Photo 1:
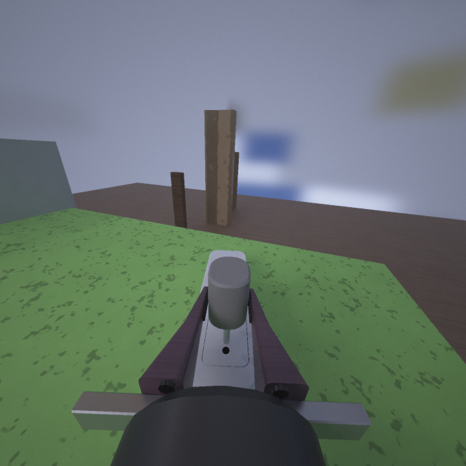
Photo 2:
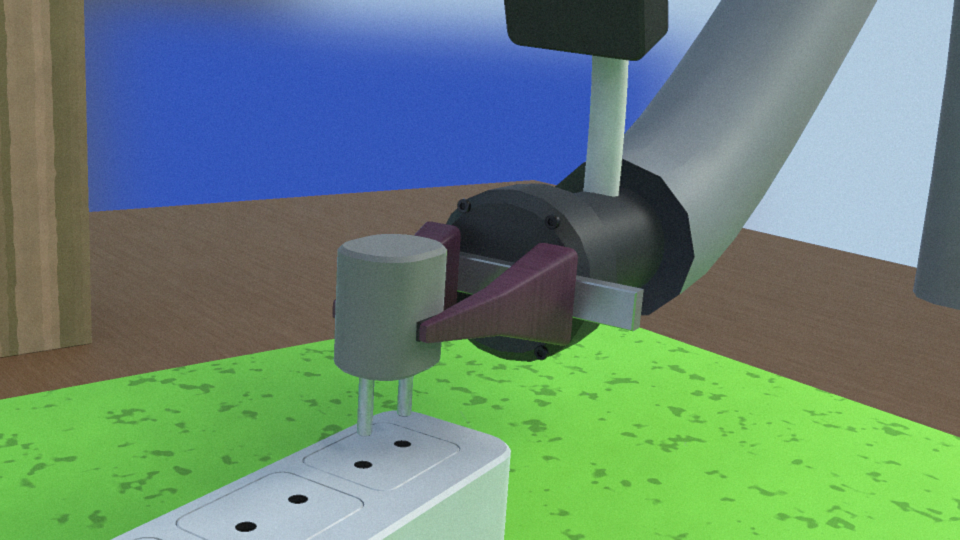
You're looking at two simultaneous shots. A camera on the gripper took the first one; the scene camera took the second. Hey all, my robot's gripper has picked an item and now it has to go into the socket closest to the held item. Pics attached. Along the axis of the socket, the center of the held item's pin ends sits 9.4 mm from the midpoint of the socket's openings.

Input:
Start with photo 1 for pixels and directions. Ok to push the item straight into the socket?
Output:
Yes. It's lined up and straight, so guide it straight in.
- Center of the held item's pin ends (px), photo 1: [226, 329]
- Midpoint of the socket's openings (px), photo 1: [226, 337]
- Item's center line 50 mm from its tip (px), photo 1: [229, 274]
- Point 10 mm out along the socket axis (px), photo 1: [226, 328]
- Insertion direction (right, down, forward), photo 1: [-0.05, 0.91, 0.41]
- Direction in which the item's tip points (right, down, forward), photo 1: [-0.05, 0.91, 0.41]
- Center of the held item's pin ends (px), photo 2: [384, 424]
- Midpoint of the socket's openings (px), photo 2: [383, 454]
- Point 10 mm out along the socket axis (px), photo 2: [384, 422]
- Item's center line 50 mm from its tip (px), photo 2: [392, 257]
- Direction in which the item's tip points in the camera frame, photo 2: [-0.07, 0.97, 0.23]
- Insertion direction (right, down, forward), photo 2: [-0.07, 0.97, 0.23]
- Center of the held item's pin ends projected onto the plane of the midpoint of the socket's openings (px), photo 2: [383, 454]
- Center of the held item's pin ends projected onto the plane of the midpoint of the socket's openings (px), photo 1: [226, 337]
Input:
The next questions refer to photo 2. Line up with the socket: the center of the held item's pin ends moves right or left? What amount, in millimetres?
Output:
0 mm
